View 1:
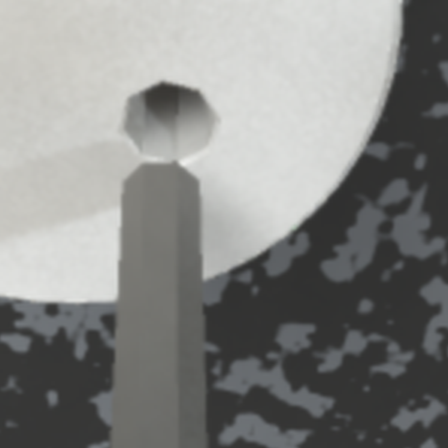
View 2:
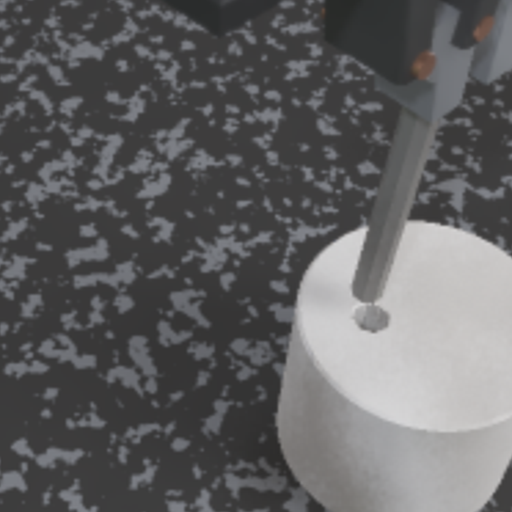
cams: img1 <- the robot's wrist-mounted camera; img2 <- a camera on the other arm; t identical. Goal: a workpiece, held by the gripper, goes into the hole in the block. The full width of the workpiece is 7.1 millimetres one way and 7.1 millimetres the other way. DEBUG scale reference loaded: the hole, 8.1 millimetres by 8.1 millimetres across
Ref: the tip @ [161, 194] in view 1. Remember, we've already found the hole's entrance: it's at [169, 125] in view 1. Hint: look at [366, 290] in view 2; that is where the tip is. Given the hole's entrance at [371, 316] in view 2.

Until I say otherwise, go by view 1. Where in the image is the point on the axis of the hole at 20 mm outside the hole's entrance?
[166, 260]
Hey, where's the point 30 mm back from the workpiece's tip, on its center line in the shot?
[159, 412]
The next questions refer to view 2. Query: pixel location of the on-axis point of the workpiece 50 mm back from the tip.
[410, 147]
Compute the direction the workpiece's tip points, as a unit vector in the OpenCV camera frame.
[-0.05, 0.62, 0.78]
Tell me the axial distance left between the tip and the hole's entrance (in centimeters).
0.62 cm
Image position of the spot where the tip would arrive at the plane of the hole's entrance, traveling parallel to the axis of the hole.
[362, 306]
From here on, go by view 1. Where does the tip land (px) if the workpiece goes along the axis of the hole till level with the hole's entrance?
[163, 155]
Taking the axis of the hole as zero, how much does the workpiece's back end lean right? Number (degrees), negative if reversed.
1
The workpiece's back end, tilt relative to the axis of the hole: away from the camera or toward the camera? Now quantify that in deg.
toward, 3 degrees
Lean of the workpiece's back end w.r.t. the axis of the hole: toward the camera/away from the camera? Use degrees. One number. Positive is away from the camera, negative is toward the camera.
-3
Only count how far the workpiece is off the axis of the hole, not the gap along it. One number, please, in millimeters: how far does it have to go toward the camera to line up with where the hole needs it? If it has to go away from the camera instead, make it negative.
+3.3 mm
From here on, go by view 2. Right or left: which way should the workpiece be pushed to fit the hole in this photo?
It should be pushed to the right.
